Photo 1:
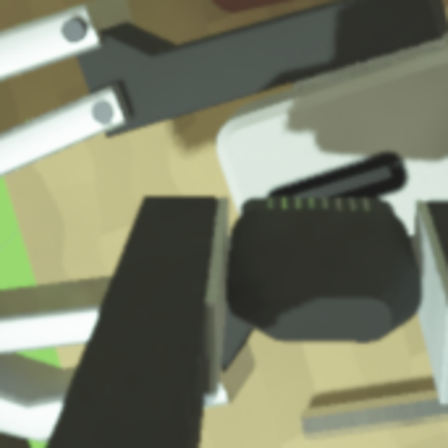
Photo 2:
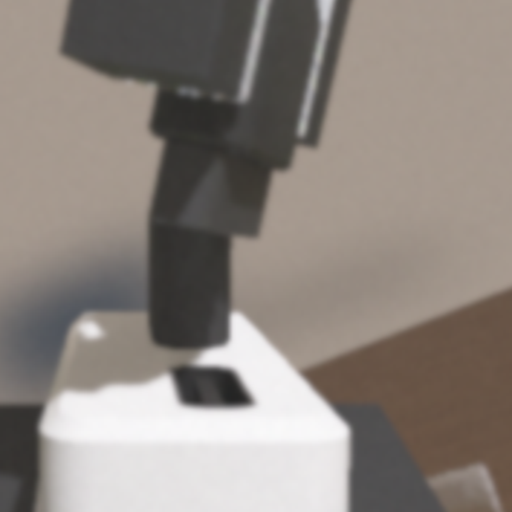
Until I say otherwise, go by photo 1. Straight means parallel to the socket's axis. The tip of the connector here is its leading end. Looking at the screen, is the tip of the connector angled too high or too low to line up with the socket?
Too high
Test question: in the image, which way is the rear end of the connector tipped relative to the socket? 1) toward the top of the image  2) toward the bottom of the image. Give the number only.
2
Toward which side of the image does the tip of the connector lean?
Left
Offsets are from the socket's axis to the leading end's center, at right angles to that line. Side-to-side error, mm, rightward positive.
-2.3 mm
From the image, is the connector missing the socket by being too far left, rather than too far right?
Yes
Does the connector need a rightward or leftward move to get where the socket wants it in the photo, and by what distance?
Rightward, 2.3 mm
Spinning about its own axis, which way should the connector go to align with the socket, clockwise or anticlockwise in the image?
It should go anticlockwise.
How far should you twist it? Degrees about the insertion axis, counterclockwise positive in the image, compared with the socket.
+20
